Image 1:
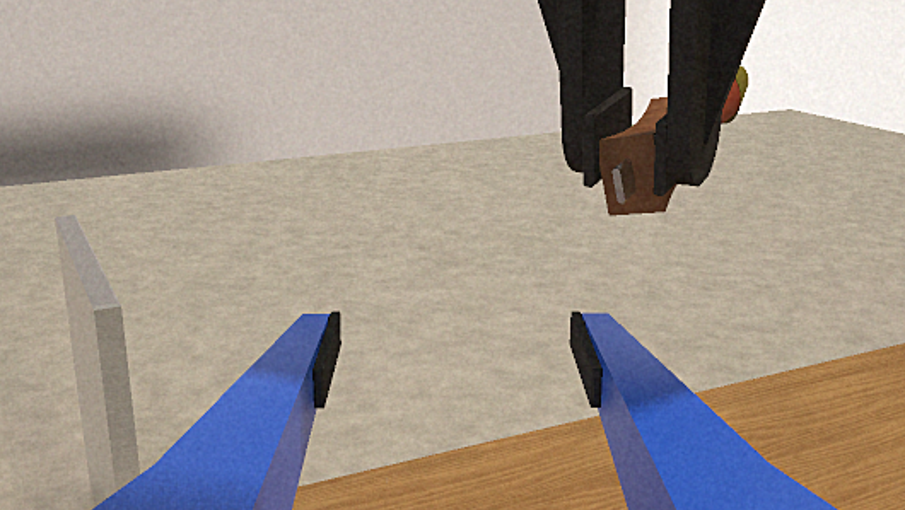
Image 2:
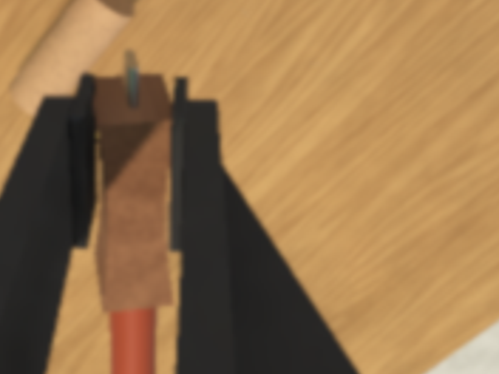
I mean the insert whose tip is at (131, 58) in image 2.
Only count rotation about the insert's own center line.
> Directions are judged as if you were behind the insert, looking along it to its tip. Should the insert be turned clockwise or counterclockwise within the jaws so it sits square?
counterclockwise
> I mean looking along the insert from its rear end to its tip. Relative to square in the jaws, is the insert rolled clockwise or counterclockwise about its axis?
clockwise
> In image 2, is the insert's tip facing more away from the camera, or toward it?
toward
